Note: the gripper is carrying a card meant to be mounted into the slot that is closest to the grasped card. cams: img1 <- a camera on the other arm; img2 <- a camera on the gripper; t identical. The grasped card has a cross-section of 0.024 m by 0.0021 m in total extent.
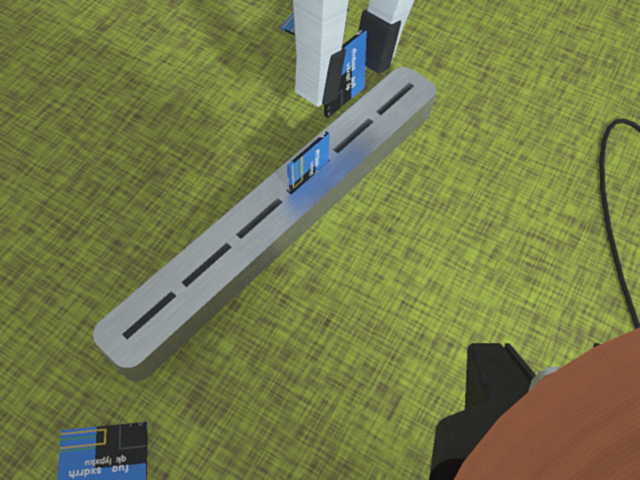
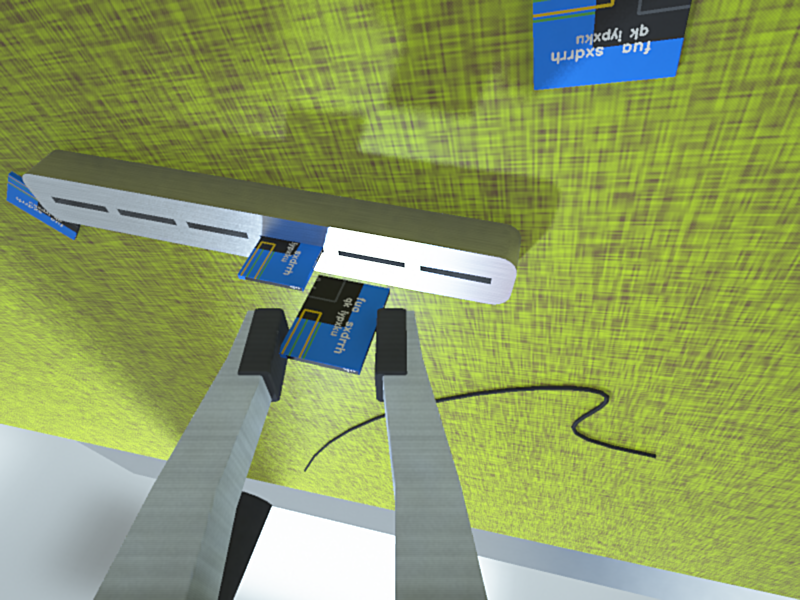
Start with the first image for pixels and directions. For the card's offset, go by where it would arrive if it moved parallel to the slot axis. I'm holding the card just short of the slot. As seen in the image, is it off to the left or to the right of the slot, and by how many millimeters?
To the left, 5 mm
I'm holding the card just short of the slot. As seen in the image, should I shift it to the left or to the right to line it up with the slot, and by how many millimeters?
To the right, 5 mm
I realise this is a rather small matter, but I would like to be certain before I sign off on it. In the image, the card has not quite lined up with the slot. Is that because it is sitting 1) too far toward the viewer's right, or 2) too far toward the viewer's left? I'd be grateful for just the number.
2
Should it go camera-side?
Yes.
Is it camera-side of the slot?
No.
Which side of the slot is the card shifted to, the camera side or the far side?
The far side, 4 mm.
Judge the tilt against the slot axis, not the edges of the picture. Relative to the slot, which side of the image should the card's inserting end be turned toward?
Left
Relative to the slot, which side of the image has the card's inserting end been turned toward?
Right
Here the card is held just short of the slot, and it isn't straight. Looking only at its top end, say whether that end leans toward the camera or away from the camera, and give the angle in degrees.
Away from the camera, 2°
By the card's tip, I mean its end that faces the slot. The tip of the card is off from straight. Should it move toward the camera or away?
away
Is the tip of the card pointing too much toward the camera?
Yes
